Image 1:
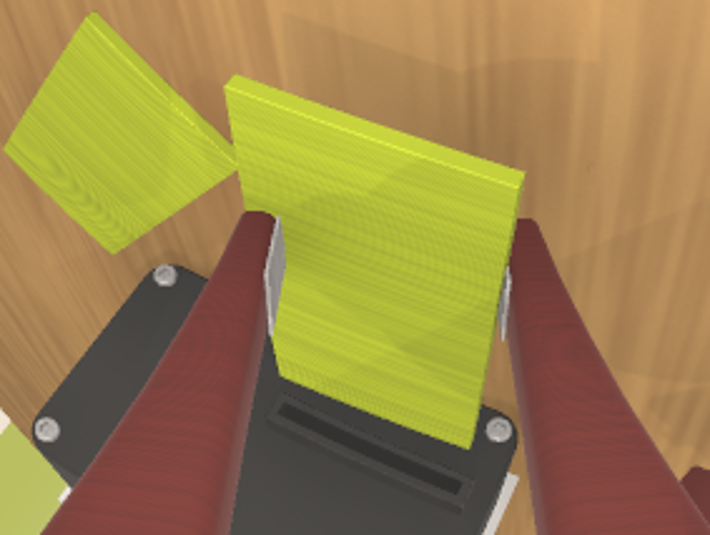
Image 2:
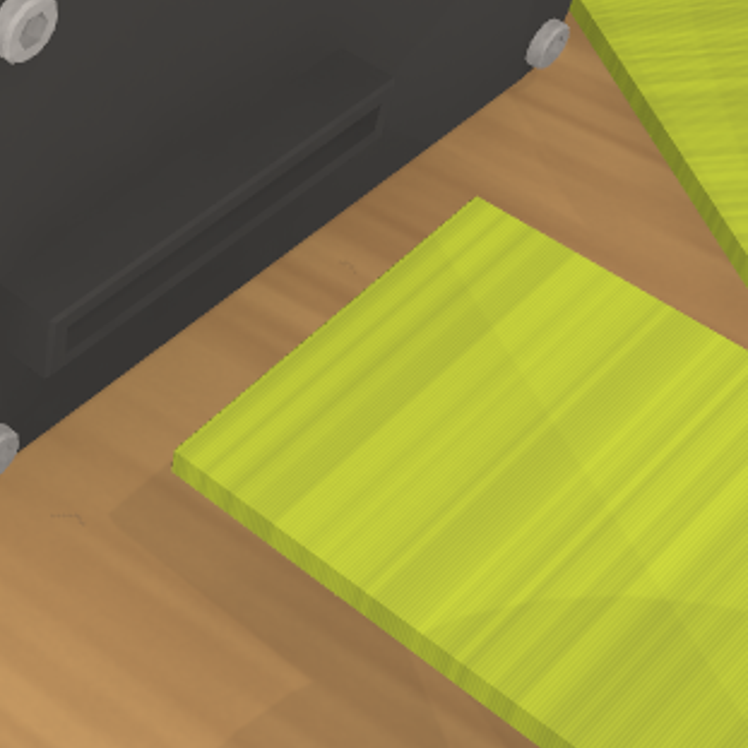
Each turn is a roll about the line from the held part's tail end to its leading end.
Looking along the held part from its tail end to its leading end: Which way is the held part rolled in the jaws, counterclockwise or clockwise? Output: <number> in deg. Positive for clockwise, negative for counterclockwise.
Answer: 22

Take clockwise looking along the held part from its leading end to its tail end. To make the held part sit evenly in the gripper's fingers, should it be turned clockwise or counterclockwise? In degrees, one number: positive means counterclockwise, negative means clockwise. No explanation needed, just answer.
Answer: -22

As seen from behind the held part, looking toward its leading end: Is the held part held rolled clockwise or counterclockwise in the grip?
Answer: Clockwise

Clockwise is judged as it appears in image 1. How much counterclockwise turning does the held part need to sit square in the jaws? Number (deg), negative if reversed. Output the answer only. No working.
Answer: 22
